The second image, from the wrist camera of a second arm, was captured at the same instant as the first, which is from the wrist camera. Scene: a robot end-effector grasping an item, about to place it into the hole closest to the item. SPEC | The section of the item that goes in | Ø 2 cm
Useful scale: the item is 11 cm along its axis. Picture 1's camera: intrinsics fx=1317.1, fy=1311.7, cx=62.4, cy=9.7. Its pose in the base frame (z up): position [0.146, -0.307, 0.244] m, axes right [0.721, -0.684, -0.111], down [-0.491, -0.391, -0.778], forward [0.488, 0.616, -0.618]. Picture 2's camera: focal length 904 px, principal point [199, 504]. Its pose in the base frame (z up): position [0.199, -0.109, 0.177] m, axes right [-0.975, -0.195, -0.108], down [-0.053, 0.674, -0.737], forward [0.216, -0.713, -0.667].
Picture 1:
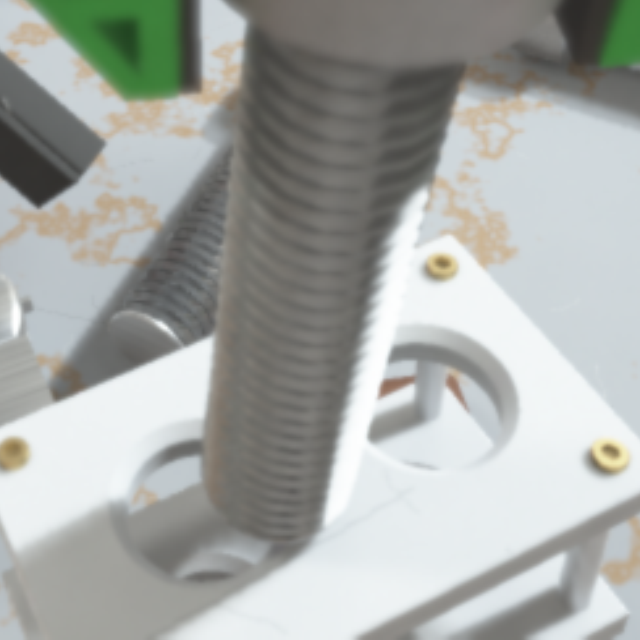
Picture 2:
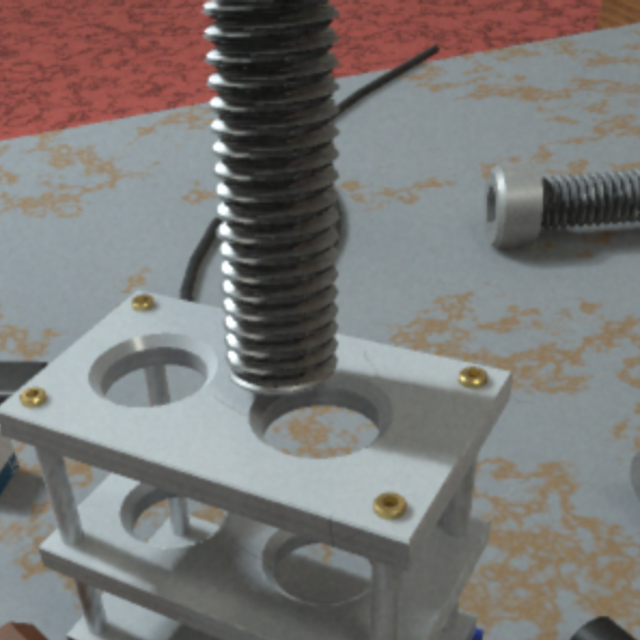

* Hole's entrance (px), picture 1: [201, 499]
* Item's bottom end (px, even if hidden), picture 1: [273, 474]
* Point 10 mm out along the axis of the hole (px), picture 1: [198, 456]
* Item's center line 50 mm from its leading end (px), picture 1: [315, 250]
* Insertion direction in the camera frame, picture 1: [0.11, 0.78, 0.62]
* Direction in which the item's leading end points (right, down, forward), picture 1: [0.02, 0.72, 0.69]
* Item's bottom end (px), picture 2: [281, 371]
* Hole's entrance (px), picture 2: [320, 412]
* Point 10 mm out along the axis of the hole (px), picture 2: [319, 364]
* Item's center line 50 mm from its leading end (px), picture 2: [272, 64]
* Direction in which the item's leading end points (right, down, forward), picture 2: [0.08, 0.82, 0.57]
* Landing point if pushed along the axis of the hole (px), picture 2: [282, 390]
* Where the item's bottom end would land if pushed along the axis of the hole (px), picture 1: [274, 491]

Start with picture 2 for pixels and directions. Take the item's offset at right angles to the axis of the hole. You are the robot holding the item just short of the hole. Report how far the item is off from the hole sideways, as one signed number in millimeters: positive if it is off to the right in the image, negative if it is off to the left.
-6.5 mm

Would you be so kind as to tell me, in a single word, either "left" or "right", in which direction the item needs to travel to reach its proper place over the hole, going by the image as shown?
right

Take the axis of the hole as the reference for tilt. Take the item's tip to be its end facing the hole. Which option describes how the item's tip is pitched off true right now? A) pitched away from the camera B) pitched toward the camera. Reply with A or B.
B

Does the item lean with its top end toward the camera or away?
away

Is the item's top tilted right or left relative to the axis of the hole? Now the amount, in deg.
Right, 1 degree

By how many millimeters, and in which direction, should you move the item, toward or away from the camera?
7.3 mm toward the camera

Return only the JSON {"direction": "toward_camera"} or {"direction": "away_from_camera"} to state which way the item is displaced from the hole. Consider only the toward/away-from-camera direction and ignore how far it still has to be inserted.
{"direction": "away_from_camera"}

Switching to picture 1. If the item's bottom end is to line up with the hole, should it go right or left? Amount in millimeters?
Left, 9.7 mm
